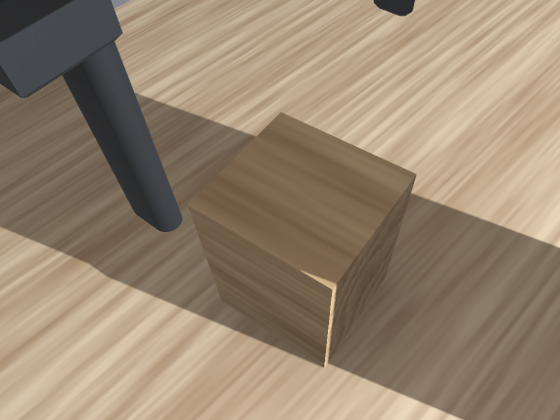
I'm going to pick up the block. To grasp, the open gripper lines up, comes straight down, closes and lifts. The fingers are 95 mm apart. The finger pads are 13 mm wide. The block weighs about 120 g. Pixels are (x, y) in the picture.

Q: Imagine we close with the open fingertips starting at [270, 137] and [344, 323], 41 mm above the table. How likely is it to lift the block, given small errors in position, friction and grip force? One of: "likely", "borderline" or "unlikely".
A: borderline
